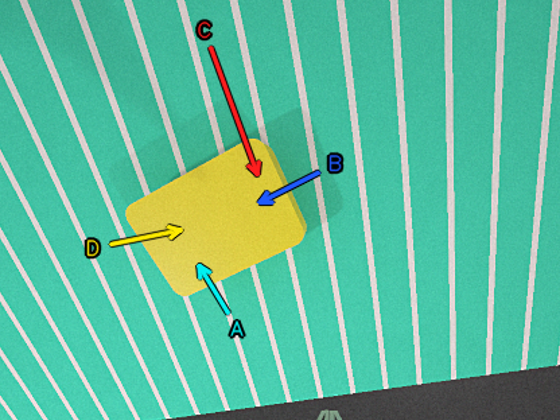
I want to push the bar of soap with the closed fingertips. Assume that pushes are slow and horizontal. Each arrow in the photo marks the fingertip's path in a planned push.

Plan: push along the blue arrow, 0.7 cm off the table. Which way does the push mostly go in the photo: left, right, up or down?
left

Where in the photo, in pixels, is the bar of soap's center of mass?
(222, 222)

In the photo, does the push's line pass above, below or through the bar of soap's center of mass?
Through it

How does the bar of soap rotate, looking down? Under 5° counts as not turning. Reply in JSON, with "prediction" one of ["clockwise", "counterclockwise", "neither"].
{"prediction": "neither"}
